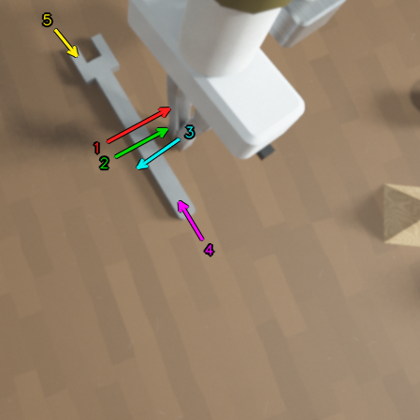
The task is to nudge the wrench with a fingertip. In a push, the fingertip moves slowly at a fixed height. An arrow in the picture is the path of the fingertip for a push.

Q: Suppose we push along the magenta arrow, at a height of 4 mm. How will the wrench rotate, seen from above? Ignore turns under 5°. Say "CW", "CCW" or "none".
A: none
